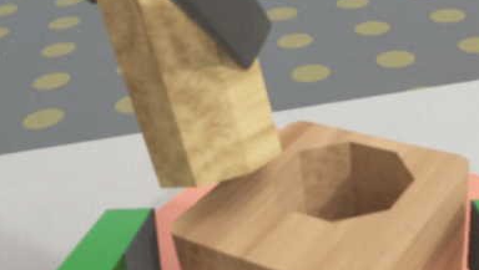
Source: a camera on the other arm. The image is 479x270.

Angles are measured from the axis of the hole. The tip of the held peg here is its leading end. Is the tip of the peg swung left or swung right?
It's swung right.

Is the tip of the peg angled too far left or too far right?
Too far right

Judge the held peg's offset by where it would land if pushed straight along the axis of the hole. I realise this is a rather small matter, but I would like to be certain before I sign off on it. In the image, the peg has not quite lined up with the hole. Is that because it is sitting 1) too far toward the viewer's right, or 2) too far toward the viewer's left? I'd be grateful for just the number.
2

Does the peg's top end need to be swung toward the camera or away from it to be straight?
The top end needs to be swung toward the camera.

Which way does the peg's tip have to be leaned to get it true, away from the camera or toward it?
Away
